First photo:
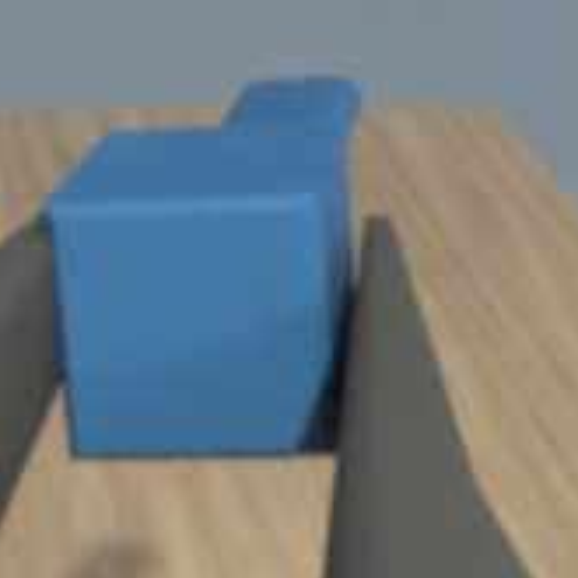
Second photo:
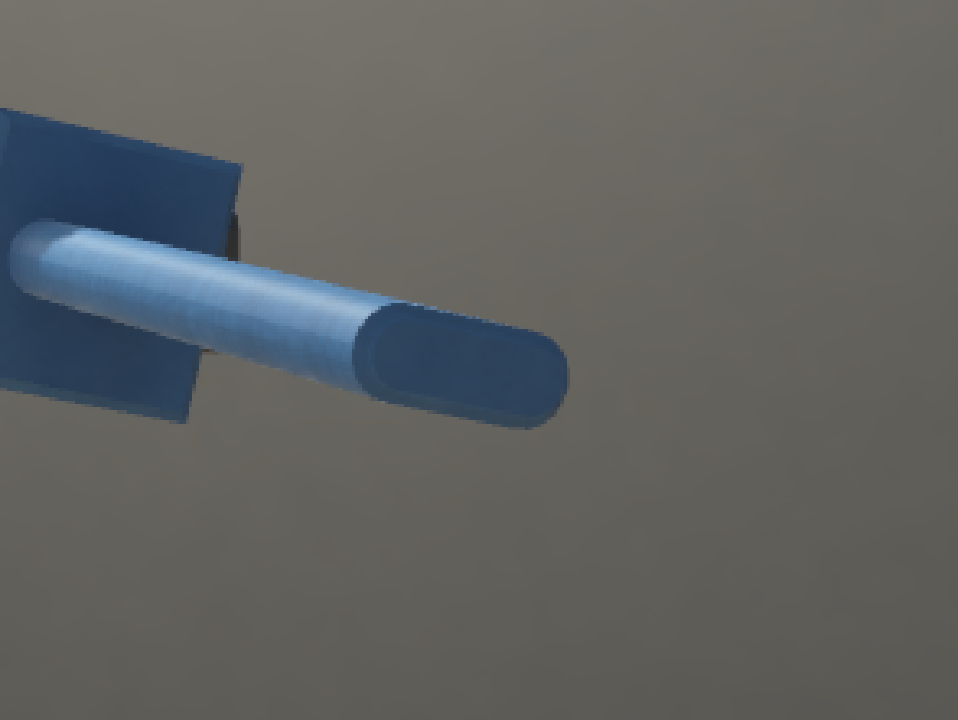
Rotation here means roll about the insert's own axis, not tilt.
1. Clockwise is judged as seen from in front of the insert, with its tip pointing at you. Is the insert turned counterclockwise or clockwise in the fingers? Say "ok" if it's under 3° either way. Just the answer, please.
clockwise

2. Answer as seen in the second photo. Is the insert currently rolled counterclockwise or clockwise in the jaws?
clockwise
